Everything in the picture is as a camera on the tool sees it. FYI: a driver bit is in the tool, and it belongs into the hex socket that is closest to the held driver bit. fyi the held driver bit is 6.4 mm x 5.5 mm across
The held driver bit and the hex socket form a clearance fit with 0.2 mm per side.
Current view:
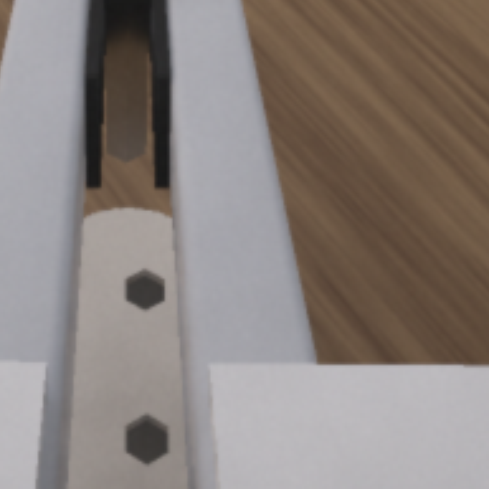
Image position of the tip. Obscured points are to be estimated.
[126, 145]
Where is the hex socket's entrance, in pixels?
[145, 289]
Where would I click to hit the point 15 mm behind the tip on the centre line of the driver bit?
[127, 74]
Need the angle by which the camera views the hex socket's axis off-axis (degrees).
30
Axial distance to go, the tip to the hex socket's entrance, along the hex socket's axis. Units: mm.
27.7 mm
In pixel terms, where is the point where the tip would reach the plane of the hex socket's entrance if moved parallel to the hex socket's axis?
[125, 256]
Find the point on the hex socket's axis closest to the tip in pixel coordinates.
[147, 178]
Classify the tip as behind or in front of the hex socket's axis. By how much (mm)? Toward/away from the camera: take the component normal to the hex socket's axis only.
5.3 mm behind
